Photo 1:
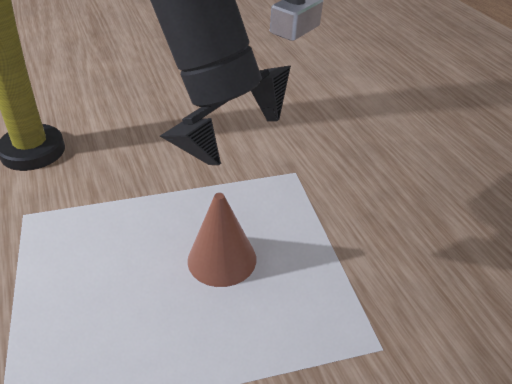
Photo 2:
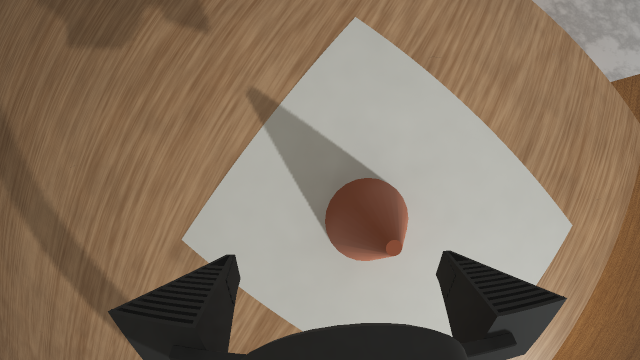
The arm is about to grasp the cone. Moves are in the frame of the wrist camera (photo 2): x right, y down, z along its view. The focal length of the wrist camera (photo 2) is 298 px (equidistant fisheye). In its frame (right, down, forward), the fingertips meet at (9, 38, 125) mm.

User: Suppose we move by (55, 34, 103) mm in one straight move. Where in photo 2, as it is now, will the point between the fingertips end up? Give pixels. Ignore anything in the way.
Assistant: (399, 269)

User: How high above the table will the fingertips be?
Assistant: 51 mm

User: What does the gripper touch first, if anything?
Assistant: Nothing

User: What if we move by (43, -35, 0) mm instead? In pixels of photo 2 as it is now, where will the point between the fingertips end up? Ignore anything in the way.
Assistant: (436, 188)

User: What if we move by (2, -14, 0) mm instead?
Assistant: (345, 237)

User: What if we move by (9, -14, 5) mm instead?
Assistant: (360, 233)

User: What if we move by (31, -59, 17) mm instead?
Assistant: (401, 137)

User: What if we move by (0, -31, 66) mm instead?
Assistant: (334, 190)

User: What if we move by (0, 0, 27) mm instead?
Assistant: (337, 252)

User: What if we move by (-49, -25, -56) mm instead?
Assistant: (166, 232)

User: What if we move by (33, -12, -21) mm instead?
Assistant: (432, 250)
